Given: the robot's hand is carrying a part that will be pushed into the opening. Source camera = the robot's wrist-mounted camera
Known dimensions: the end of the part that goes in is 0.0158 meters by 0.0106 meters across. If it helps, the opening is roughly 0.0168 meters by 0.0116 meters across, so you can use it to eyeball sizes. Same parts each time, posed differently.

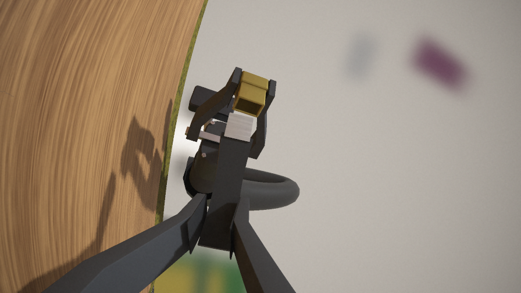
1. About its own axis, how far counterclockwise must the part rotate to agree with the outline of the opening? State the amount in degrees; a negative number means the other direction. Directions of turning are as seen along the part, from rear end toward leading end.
-7

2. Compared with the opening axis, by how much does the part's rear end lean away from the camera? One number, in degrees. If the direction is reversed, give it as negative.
+6

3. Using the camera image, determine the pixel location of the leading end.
[240, 119]

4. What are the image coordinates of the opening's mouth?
[248, 107]

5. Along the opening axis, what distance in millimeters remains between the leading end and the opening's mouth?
18.4 mm

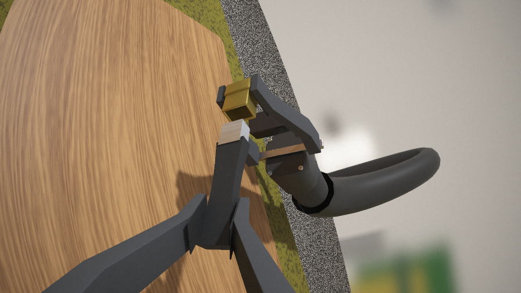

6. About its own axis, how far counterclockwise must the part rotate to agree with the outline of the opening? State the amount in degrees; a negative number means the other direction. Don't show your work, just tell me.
0

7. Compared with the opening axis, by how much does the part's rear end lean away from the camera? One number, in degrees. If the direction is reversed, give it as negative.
0

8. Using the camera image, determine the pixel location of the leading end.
[236, 126]

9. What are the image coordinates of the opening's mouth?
[238, 114]

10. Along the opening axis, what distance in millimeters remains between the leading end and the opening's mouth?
11.3 mm

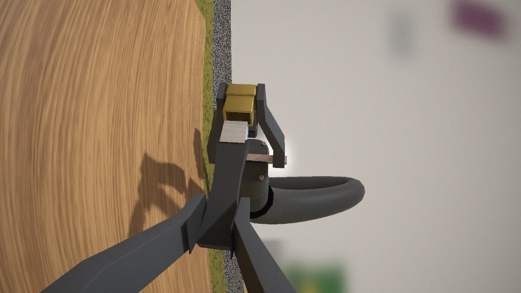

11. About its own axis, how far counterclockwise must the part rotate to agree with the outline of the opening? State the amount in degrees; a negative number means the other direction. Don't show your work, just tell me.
0

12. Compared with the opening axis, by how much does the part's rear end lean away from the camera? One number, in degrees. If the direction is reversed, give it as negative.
0

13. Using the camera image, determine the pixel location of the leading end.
[236, 126]

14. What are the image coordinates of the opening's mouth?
[237, 118]

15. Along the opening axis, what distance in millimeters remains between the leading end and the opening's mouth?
6.9 mm

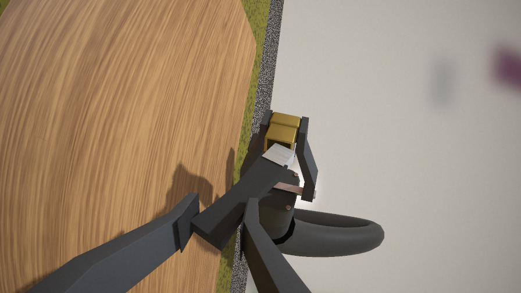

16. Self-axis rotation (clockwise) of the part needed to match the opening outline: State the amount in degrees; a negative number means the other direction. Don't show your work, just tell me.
0

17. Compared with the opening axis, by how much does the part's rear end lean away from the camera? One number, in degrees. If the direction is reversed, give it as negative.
-7

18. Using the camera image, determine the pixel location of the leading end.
[284, 152]

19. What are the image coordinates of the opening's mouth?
[278, 147]

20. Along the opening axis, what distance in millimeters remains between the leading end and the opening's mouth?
4.1 mm

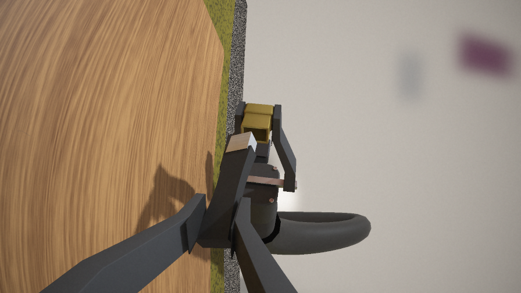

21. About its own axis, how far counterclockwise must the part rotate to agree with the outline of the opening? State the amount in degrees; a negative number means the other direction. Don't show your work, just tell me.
-22

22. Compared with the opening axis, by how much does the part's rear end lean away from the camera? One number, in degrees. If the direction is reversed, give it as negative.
-2

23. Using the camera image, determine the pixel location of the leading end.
[244, 138]

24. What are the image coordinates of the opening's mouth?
[254, 135]

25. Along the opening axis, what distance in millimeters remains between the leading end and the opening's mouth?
6.5 mm

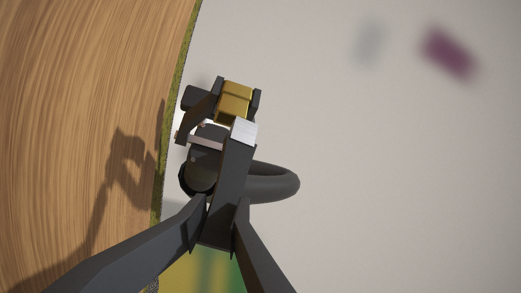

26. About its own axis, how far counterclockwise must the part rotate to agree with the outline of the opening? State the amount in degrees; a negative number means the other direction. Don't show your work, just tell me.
+3

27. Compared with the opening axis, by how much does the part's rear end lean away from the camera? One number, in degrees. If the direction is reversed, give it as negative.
-2

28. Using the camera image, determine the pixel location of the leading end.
[244, 124]

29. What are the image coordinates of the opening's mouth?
[228, 120]

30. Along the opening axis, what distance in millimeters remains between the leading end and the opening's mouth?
3.1 mm

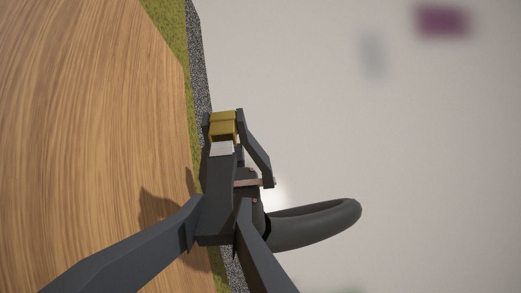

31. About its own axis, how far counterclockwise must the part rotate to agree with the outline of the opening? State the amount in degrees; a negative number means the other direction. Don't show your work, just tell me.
+1

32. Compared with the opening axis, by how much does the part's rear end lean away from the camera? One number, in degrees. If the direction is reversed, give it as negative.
-9

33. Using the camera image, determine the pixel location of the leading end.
[223, 147]

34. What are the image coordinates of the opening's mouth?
[222, 140]

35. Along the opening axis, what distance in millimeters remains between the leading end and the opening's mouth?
9.5 mm

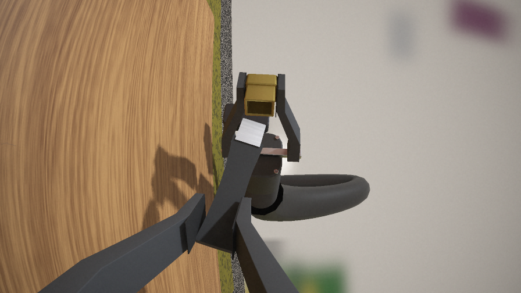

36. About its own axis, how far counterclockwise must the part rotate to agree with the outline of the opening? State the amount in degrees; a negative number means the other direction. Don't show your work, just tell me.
+12

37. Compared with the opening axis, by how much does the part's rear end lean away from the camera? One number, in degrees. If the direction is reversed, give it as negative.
+3

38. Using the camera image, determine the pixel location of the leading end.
[253, 126]

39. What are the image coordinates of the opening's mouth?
[259, 108]

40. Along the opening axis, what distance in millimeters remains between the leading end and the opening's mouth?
12.3 mm
